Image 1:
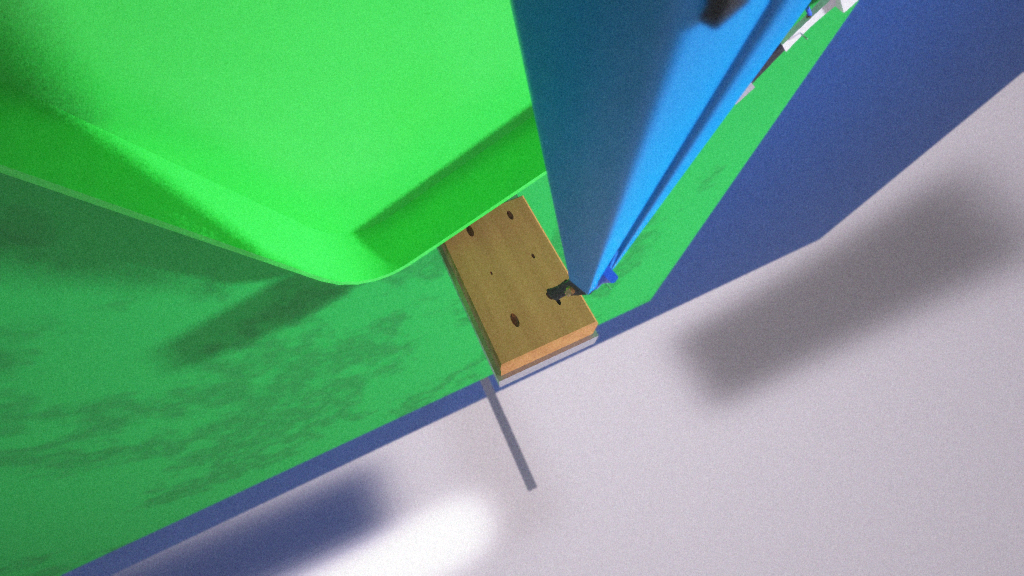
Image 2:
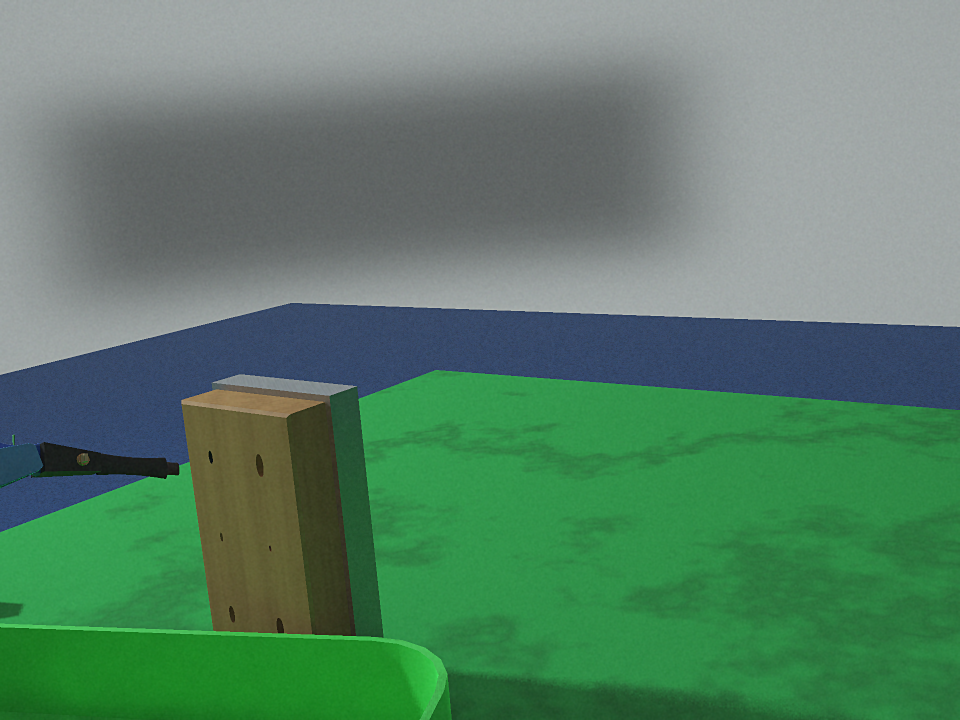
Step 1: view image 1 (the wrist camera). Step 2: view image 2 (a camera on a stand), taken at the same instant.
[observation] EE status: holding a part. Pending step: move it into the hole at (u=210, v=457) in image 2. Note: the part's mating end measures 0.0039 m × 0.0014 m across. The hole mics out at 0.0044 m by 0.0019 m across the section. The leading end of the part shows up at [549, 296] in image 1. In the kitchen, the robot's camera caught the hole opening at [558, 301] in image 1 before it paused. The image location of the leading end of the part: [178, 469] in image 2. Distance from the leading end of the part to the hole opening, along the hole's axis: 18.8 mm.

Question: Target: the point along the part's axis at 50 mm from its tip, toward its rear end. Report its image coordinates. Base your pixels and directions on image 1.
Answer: [596, 274]

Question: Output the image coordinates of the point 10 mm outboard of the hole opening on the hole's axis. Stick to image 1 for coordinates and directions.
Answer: [560, 292]

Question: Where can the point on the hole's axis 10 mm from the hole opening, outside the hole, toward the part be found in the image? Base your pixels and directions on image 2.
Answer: [185, 466]

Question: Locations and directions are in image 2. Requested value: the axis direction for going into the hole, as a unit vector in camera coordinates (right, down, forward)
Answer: [0.59, -0.21, 0.78]

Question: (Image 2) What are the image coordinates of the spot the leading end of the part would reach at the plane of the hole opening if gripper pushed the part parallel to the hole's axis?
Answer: [226, 451]

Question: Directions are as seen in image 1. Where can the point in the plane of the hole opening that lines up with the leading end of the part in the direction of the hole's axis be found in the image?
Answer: [545, 312]

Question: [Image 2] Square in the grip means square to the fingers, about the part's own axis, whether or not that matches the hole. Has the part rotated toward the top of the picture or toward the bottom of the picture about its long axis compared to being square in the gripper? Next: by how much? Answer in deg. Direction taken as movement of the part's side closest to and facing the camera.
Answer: Can't tell exactly from this view: probably between 8° up and 23° down. I'd look again from closer, or from another side.

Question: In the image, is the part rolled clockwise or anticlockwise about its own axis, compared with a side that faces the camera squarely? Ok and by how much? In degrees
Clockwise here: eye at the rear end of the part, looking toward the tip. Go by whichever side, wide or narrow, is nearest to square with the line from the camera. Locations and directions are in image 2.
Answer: Can't tell exactly from this view: probably between 2° clockwise and 29° anticlockwise. I'd look again from closer, or from another side.

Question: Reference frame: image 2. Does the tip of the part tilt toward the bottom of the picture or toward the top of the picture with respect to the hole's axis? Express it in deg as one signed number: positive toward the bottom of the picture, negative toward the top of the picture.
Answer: 20

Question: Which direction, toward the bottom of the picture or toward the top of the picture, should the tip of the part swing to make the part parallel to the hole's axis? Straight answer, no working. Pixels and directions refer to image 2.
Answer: Up

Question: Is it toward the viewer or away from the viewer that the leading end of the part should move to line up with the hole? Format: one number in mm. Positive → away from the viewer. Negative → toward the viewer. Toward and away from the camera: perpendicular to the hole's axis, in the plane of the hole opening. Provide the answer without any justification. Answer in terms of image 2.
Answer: 8.5

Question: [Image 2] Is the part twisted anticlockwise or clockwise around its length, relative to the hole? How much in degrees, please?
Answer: Unclear from this view: somewhere between 17° anticlockwise and 48° anticlockwise. I'd look again from closer, or from another side.
